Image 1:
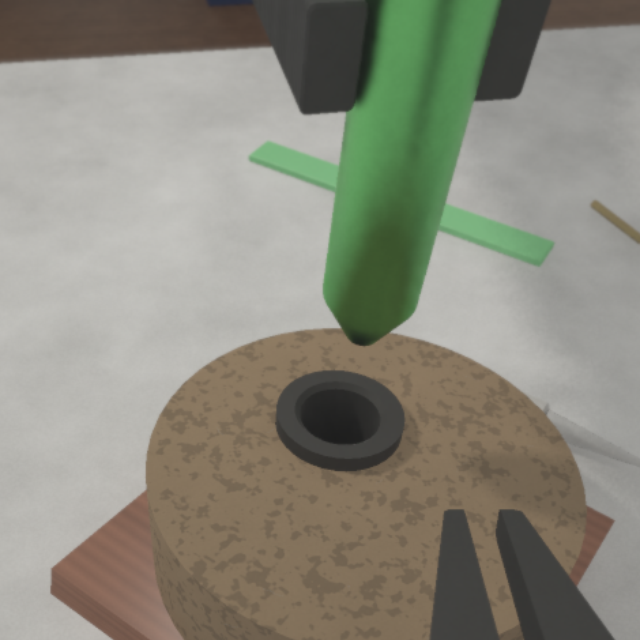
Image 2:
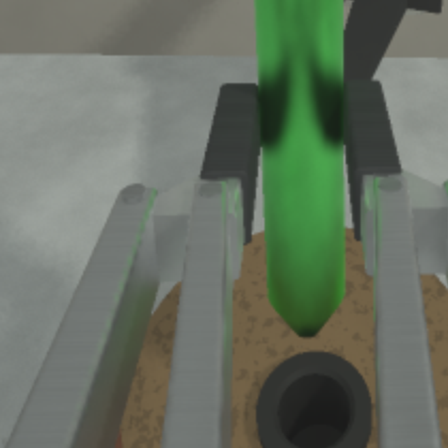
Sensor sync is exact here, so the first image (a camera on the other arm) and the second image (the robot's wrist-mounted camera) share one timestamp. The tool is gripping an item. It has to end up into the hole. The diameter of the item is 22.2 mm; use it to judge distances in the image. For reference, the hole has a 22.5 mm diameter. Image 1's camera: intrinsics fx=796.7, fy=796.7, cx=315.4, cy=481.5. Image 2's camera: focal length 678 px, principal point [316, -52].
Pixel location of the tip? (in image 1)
[362, 333]
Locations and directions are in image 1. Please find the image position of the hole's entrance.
[340, 412]
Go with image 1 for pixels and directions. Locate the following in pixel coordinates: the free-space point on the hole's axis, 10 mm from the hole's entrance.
[345, 384]
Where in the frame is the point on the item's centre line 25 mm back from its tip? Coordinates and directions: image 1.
[378, 254]
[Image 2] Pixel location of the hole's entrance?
[313, 407]
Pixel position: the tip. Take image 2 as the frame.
[306, 326]
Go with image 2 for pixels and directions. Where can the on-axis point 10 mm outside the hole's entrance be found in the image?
[311, 387]
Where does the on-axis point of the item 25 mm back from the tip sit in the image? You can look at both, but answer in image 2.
[305, 256]
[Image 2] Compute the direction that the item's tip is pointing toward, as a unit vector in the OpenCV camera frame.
[0.02, 0.96, 0.29]
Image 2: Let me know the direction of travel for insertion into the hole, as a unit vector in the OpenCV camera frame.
[0.06, 0.90, 0.44]
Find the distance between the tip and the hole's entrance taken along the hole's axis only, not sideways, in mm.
30.7
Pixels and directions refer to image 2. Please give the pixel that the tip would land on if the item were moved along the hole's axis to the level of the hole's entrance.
[313, 390]
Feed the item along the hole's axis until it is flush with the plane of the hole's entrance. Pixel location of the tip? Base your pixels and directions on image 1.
[347, 424]
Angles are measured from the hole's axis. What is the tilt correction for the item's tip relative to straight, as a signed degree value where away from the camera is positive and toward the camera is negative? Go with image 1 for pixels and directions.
-9.5°
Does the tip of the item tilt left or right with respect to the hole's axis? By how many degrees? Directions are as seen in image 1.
1.4° left
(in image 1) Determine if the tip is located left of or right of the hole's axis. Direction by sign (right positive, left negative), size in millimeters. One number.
+2.2
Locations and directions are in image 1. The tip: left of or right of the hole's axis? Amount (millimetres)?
2.2 mm right
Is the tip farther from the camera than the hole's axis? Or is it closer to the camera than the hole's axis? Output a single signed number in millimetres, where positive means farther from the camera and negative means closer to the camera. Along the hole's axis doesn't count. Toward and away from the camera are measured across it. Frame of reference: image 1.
-4.6
